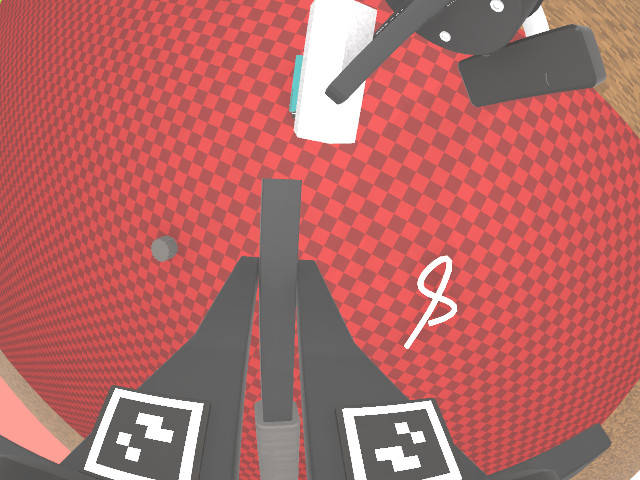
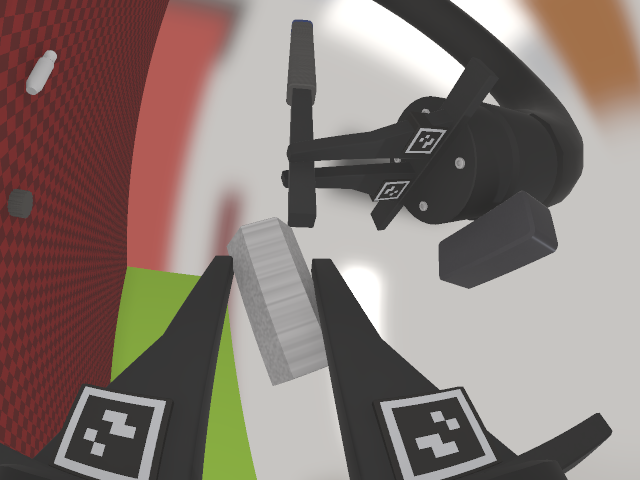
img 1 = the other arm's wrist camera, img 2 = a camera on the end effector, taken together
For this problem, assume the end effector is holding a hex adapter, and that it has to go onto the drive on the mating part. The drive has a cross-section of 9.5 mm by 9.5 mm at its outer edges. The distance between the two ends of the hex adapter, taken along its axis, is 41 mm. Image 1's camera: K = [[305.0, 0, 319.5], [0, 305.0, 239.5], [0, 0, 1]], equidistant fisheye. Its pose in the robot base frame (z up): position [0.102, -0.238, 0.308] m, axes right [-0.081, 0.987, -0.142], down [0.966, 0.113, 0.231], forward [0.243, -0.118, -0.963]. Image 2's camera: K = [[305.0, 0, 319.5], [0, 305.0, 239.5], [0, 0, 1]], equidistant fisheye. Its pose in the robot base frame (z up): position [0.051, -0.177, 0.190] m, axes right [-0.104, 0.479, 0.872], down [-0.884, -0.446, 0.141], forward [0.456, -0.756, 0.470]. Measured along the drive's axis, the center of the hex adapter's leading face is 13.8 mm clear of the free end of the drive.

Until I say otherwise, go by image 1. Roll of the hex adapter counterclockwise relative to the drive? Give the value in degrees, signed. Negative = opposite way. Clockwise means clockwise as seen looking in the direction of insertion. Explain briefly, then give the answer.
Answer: Across its leading end, its midline runs from (295, 134) to (350, 139)
Matched to the drive, that would run from (295, 134) to (350, 139)
So it's rolled about 0°
Answer: 0
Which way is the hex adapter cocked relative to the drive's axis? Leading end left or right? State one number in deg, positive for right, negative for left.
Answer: -4
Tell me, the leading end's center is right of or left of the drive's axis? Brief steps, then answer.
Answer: Leading end at (323, 136), drive at (281, 179)
Gap along the axis ≈ 13.8 mm
Pushed straight on, it lands at (320, 181)
Its miss has a component of 39.1 px right
Scale that way ≈ 3.59 px/mm
Offset = 39.1 / 3.59 = 10.9 mm
Answer: Right
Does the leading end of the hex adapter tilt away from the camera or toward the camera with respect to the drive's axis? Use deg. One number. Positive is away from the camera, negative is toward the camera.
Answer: 19
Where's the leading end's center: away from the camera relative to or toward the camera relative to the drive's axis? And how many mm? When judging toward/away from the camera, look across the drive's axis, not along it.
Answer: Away, 15.8 mm
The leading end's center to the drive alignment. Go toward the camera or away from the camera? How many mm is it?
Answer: Toward, 15.8 mm
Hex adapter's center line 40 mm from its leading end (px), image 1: (342, 9)
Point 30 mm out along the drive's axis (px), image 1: (289, 66)
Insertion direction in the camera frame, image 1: [-0.06, 0.98, 0.19]
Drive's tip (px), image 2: (301, 220)
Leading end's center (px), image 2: (259, 236)
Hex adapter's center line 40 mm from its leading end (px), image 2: (309, 370)
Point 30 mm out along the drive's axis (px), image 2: (303, 303)
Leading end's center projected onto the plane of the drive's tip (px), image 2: (261, 197)
